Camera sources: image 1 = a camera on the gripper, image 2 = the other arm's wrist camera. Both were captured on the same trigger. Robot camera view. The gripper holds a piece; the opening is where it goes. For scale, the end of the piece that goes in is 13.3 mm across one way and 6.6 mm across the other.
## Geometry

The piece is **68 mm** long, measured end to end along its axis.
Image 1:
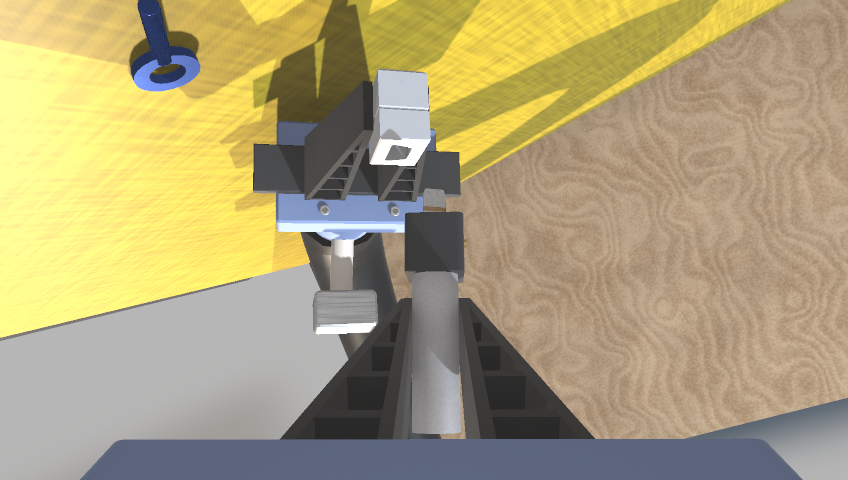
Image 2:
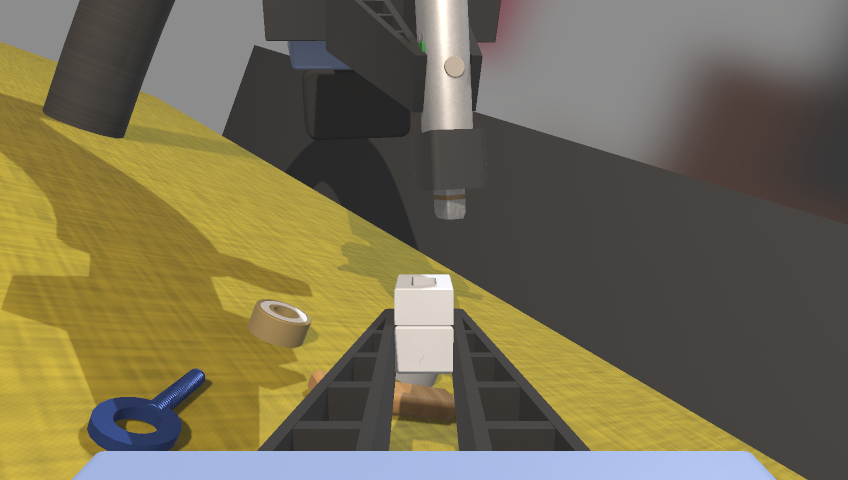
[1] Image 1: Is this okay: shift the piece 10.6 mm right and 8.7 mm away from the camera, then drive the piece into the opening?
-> No. That move goes the wrong way. Tilt the piece's tail end 2.8° right, pivoting on its tip. Turn it 16.2° clockwise, as seen from its tail end. Shift the piece 10.6 mm left and 8.7 mm away from the camera. Then slide it straight in.
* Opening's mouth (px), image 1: [398, 153]
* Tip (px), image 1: [434, 194]
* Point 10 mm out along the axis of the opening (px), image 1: [400, 182]
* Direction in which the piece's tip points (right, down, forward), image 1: [0.00, -0.97, 0.24]
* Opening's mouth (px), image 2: [423, 280]
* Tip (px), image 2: [451, 218]
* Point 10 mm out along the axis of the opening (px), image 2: [423, 246]
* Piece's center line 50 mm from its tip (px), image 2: [443, 47]
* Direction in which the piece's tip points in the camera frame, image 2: [0.05, 0.99, 0.11]
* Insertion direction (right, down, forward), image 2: [0.00, 0.99, 0.12]
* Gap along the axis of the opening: 17.1 mm
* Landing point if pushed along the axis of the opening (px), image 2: [450, 274]
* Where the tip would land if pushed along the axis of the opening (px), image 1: [431, 141]
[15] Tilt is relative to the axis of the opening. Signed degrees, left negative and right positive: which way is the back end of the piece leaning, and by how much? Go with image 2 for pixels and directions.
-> -3.0°
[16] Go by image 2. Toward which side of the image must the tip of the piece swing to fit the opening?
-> Left
